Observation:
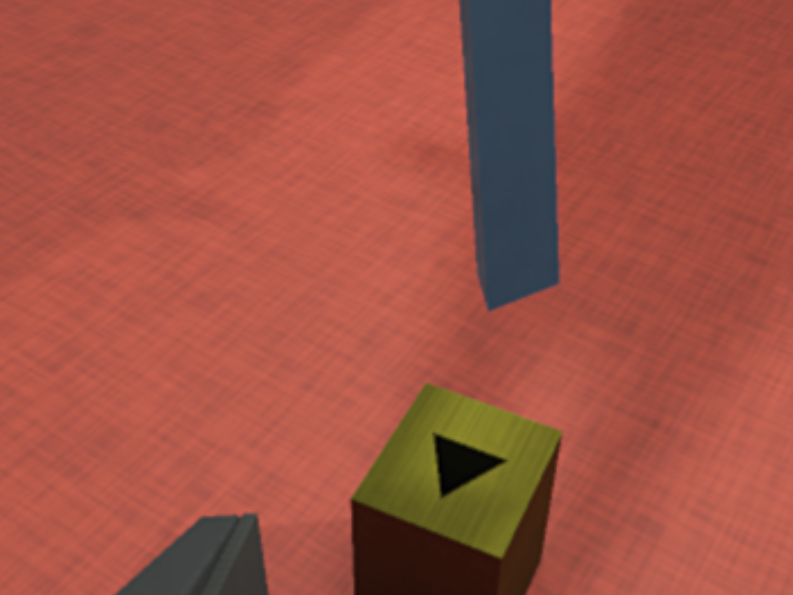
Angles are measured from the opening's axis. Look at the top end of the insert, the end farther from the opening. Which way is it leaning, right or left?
Left
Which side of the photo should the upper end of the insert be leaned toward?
The right.
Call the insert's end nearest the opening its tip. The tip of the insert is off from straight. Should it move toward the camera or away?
away
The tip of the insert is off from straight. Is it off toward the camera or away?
toward
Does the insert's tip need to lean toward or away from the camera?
It needs to lean away from the camera.
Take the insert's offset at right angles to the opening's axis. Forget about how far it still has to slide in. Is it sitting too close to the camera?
No
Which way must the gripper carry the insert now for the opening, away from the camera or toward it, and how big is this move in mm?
Toward the camera, 3 mm.
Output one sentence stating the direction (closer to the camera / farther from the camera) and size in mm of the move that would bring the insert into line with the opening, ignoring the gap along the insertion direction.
Move it 3 mm closer to the camera.
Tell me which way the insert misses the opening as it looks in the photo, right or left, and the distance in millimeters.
Right, 4 millimeters
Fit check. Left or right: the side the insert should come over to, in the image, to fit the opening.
Left
